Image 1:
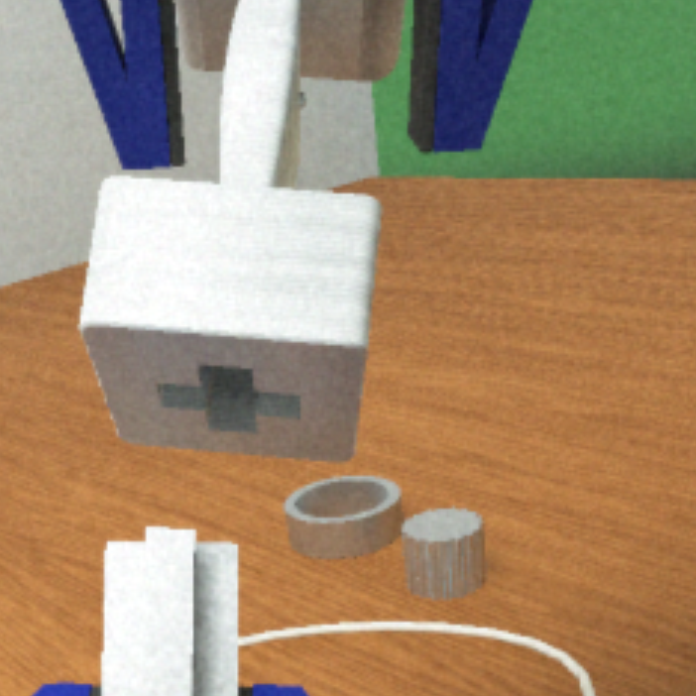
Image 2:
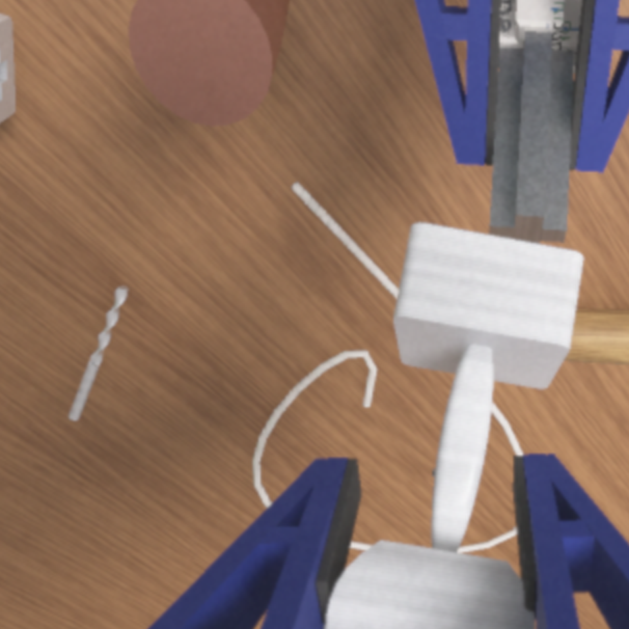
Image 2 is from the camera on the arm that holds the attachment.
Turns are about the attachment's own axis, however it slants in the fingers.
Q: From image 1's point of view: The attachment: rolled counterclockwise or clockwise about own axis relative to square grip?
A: counterclockwise
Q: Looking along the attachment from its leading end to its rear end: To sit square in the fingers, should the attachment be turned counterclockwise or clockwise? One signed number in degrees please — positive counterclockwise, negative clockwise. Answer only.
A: -3
